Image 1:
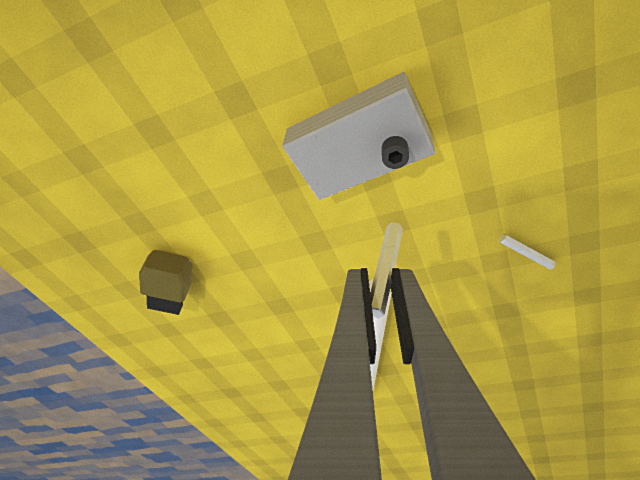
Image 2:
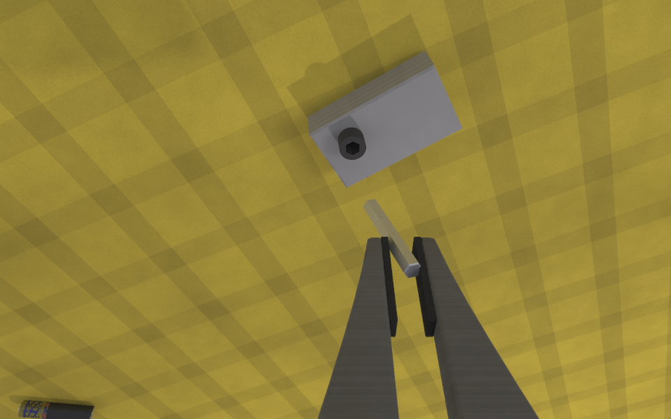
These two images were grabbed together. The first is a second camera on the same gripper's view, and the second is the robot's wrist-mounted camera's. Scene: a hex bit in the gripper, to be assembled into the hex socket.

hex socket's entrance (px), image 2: (352, 148)
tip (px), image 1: (395, 227)
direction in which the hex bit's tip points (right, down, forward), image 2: [-0.27, -0.50, 0.82]
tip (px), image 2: (370, 205)
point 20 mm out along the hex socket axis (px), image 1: (397, 186)

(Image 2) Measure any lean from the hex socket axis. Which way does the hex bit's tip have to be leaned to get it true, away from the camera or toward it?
Toward

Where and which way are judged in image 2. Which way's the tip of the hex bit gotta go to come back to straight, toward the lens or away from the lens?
Toward
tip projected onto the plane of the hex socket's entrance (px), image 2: (356, 143)
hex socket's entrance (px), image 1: (395, 157)
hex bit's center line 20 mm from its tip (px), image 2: (392, 238)
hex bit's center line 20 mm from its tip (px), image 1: (384, 272)

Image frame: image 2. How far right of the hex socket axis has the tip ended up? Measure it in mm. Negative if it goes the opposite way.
+2

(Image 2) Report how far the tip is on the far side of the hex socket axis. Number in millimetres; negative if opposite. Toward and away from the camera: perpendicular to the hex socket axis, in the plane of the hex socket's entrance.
-2
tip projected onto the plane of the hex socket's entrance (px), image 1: (391, 161)
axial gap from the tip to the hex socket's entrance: 41 mm

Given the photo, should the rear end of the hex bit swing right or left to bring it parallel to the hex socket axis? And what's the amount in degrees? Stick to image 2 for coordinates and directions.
12° left

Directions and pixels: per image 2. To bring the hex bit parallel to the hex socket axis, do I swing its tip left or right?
right
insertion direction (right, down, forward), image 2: [-0.09, -0.61, 0.79]

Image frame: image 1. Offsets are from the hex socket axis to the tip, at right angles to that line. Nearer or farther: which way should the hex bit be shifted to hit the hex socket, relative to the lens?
Nearer

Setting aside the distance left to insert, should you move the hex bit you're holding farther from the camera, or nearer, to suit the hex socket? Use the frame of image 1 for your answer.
Nearer
